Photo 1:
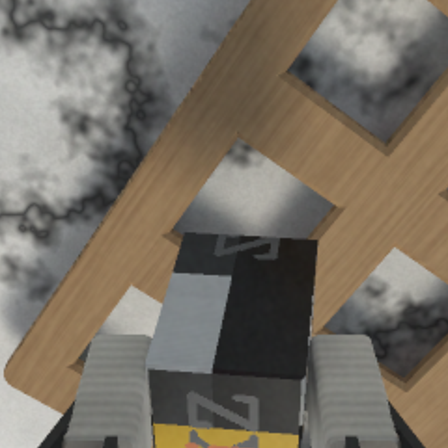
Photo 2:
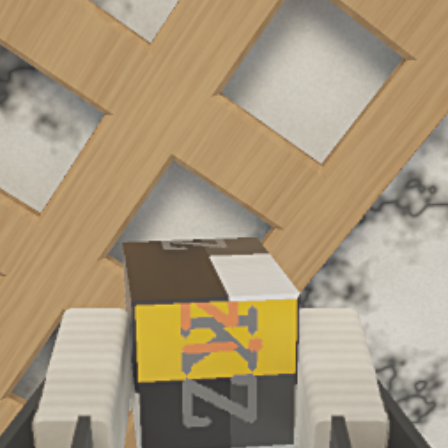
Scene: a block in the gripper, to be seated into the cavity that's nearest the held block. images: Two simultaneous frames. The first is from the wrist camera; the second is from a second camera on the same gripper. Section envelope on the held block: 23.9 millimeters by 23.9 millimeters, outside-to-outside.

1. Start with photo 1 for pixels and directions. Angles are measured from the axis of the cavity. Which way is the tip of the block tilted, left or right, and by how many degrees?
Right, 6 degrees
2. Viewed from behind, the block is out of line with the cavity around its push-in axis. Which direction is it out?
Counterclockwise
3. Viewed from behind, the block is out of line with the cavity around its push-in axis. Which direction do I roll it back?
Clockwise
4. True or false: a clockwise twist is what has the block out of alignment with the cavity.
False
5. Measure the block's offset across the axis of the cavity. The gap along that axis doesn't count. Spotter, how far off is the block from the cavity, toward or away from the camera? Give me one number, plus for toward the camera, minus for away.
-0.8 mm
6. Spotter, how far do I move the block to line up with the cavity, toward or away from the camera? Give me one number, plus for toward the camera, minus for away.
+0.8 mm
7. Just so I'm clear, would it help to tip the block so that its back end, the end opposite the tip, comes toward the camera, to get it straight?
Yes
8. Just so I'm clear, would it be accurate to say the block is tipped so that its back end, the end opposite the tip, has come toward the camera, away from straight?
No
